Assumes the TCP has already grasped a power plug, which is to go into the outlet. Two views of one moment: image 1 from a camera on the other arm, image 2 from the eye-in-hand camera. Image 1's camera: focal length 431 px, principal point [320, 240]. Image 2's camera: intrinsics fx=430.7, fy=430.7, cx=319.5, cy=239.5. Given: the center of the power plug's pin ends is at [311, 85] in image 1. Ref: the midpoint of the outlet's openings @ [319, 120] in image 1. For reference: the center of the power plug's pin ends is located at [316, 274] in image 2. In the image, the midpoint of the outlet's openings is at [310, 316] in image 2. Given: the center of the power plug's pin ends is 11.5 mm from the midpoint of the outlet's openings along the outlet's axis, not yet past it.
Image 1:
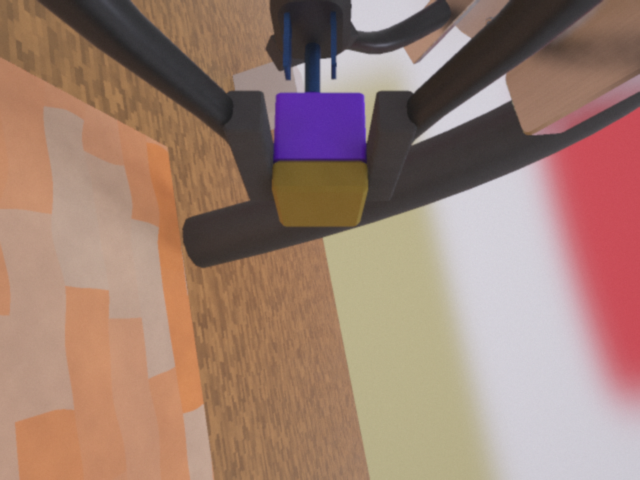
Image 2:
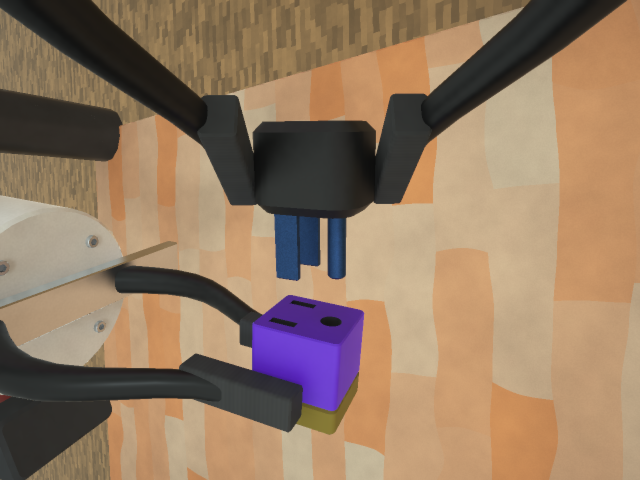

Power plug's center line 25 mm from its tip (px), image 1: [311, 11]
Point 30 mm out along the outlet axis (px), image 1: [319, 32]
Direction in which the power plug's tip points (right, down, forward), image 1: [0.00, 0.97, -0.25]
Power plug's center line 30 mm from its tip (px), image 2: [315, 160]
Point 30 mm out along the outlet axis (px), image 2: [316, 208]
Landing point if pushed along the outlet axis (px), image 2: [314, 313]
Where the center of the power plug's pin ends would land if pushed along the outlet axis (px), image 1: [311, 120]
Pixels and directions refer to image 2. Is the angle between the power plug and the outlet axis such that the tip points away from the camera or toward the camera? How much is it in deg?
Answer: Toward, 1 degree
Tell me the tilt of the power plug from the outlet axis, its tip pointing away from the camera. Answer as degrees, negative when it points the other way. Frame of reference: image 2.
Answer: -1
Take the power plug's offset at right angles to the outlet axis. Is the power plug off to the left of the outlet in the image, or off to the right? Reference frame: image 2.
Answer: It's off to the right.
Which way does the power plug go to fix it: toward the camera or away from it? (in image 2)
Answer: Toward the camera, 2.2 mm.
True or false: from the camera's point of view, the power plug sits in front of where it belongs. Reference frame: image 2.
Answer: False
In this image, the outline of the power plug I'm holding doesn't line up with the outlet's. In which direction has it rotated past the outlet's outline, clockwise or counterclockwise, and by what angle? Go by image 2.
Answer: Clockwise, 2°.
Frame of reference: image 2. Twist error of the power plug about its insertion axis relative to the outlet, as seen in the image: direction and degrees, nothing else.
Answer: clockwise 2°
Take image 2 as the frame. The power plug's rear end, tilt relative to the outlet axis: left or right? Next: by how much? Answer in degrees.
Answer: Left, 4 degrees
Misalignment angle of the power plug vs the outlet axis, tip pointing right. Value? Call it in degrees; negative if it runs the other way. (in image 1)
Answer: 0
